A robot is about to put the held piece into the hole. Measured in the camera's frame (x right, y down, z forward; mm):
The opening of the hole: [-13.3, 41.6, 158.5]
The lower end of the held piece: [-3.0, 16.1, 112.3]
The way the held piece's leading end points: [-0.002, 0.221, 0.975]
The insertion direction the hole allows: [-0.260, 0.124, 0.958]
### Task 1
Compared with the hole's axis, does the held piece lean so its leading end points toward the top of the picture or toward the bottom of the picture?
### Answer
Down
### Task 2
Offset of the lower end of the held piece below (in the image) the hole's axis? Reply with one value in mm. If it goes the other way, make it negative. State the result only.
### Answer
-19
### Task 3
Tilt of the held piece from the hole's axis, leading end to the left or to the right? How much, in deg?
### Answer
15° right
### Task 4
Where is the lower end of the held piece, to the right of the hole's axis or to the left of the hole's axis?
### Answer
Left
